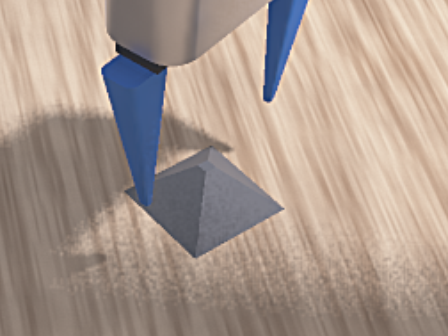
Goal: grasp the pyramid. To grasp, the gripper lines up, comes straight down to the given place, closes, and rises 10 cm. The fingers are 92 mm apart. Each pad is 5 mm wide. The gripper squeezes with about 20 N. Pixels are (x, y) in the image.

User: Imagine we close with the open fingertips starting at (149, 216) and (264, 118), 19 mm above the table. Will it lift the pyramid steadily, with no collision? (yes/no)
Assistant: no
